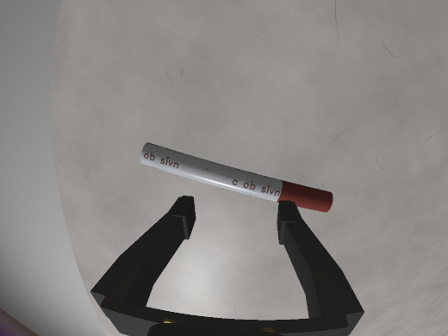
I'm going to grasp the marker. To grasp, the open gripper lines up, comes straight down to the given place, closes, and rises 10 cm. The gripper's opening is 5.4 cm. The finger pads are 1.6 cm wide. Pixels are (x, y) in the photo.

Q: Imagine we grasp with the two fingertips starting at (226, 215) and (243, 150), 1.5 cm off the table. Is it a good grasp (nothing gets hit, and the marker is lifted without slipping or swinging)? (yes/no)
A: no
